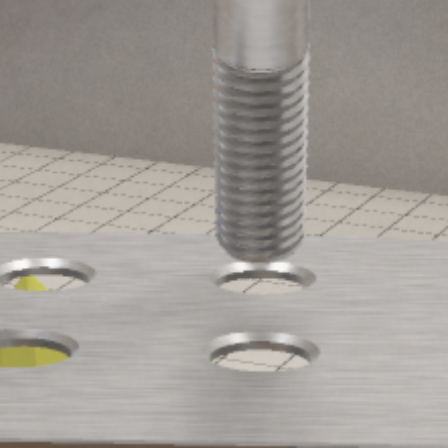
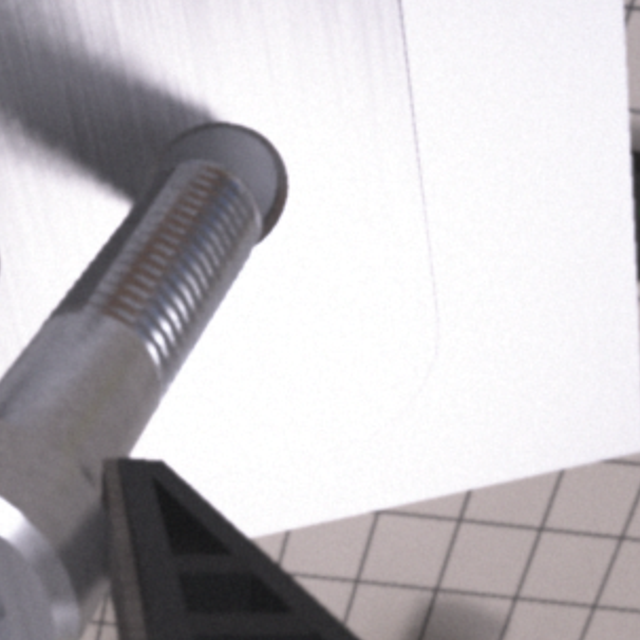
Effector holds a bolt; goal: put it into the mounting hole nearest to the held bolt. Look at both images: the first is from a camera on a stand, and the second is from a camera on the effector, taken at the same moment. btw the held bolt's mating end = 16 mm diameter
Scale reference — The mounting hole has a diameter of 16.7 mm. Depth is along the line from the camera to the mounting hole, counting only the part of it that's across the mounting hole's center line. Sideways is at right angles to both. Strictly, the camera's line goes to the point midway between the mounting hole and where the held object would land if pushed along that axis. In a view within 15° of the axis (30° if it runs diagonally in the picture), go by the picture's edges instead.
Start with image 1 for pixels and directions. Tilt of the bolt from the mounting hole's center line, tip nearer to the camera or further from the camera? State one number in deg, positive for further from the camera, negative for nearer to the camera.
24.1
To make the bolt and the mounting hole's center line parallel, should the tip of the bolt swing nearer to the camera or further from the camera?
Nearer
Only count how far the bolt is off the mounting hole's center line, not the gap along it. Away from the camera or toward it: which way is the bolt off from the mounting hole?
toward
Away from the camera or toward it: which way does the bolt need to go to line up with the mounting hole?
away
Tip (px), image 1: (260, 237)
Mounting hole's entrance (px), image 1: (262, 277)
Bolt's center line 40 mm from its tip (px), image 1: (260, 49)
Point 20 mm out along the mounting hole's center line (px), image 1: (264, 167)
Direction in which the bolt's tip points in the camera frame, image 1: [0.02, 0.66, 0.75]
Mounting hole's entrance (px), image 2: (216, 193)
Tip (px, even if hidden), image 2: (202, 217)
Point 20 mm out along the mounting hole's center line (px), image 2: (239, 250)
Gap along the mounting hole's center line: 8 mm
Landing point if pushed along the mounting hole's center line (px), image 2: (194, 194)
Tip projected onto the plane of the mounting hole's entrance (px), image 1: (259, 282)
